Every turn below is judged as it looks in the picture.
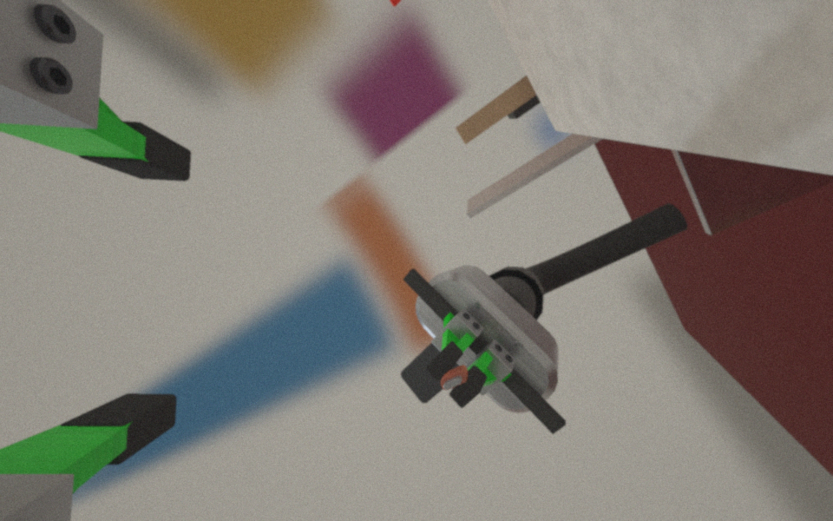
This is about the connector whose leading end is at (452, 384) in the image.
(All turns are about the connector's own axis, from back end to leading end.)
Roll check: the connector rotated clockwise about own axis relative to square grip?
yes
